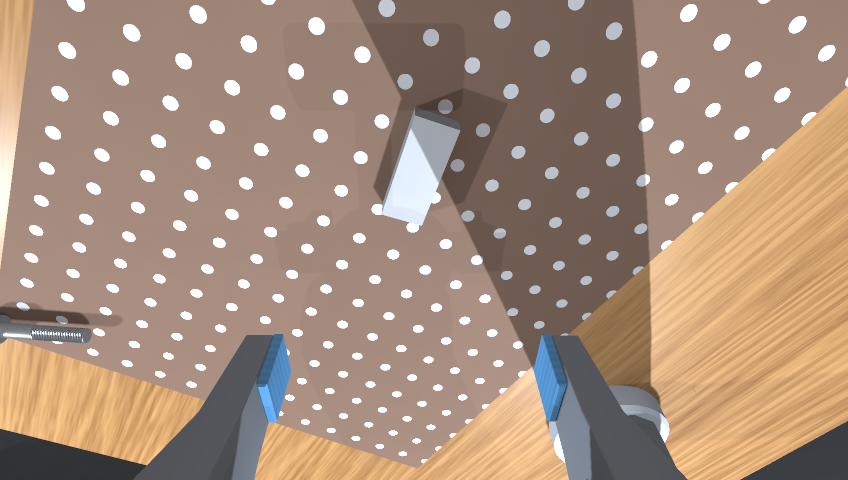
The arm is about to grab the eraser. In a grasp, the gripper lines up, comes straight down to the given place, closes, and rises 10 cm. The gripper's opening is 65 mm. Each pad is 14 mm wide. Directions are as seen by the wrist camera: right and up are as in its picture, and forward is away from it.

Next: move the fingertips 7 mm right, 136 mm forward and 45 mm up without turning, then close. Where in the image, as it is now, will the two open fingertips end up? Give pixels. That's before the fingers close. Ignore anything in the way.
(373, 211) and (488, 212)

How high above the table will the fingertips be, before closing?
4 mm

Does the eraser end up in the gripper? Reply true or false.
true

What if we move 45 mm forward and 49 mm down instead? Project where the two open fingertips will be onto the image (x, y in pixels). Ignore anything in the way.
(325, 457) and (505, 456)

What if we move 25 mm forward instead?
(311, 332) and (517, 332)

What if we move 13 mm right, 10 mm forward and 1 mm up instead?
(346, 341) and (575, 341)
